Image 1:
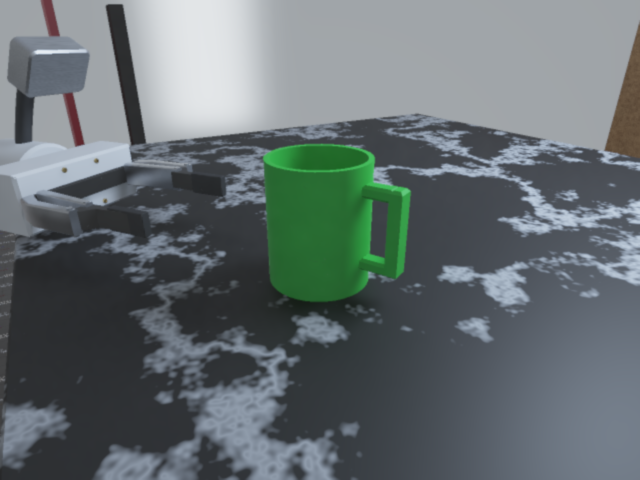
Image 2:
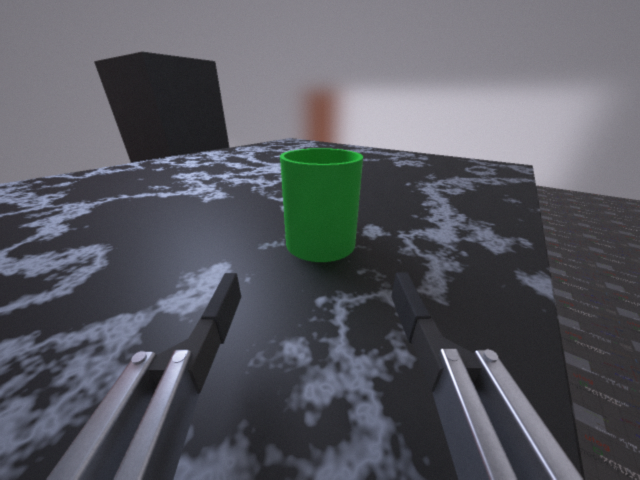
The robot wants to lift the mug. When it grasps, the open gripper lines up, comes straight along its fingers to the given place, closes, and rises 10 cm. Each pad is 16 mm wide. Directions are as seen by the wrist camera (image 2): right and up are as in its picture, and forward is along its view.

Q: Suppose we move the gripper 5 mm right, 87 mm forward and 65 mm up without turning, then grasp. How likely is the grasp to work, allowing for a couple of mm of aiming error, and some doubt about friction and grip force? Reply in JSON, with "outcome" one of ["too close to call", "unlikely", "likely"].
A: {"outcome": "likely"}
